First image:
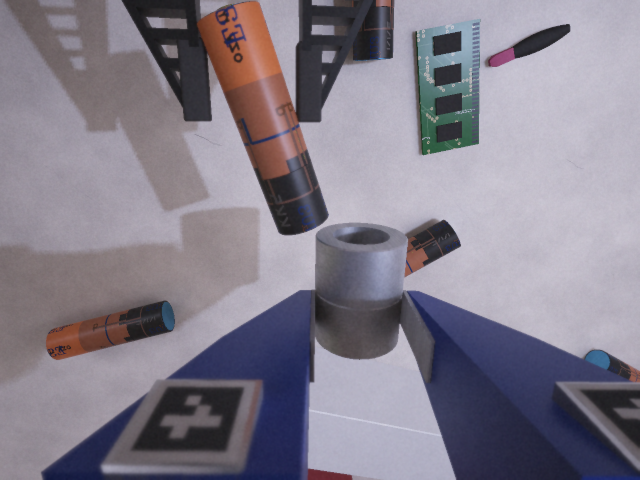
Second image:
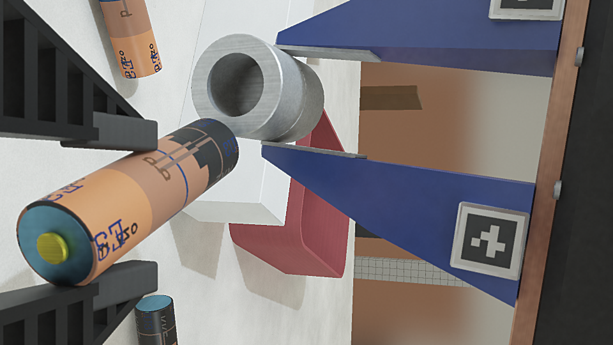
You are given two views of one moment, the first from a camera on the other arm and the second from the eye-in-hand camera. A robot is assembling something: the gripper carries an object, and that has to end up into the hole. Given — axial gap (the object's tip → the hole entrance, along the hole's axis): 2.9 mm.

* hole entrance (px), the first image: (361, 235)
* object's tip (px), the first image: (303, 223)
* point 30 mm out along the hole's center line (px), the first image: (366, 143)
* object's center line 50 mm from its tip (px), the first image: (248, 70)
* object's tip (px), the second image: (211, 147)
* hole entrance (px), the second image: (234, 84)
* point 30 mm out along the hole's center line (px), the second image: (176, 65)
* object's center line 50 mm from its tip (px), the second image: (105, 214)
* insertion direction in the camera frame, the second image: [0.35, 0.00, 0.94]
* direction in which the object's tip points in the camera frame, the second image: [0.29, -0.33, 0.90]
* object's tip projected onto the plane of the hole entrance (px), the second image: (216, 148)
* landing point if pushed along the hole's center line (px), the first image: (303, 231)

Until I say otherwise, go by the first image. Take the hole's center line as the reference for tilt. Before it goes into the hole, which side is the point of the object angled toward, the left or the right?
It's angled toward the right.

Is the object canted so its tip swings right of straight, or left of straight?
Right

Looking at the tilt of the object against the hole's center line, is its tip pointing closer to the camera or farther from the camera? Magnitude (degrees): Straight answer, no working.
farther, 6.5°

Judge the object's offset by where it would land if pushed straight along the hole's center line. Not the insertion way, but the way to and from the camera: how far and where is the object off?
2.5 mm too far from the camera

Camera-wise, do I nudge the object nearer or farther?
nearer

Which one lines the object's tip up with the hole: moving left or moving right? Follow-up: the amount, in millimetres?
right, 19.6 mm

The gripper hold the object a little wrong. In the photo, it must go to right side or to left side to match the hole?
Right side

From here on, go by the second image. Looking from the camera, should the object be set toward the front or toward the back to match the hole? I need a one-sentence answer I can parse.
It should be set toward the front.

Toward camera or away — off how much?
2.1 mm away from the camera.
